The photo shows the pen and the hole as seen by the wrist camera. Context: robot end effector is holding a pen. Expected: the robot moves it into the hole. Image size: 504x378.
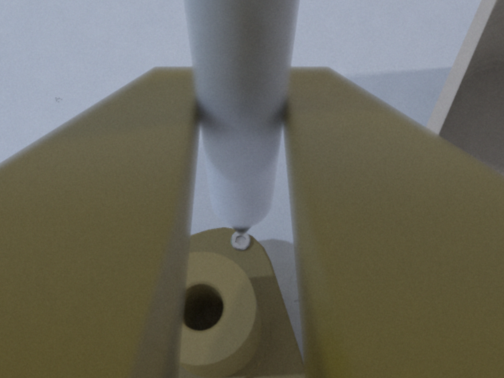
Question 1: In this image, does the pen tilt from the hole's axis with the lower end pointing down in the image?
No
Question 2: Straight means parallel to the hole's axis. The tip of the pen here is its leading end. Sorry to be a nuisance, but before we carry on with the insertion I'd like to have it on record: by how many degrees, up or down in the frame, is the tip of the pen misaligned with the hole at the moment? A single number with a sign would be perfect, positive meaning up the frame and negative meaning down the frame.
+2°
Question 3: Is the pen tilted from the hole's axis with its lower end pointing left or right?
Left
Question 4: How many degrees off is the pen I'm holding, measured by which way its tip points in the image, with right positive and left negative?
-4°
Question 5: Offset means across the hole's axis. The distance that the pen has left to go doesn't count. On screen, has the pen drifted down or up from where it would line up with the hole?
Up
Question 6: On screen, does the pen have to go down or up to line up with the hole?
Down
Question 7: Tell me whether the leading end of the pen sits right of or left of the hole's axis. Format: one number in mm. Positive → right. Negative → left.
10.5
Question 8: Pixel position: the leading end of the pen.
(241, 233)
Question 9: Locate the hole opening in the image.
(200, 306)
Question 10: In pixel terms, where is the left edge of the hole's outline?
(177, 306)
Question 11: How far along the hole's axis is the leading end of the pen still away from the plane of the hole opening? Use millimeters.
Hard to tell when looking along the axis: roughly 23 to 39 mm. A side view would help.
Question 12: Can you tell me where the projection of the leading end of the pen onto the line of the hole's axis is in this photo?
(173, 265)
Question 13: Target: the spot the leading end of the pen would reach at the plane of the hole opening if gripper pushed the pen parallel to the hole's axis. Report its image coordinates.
(253, 280)
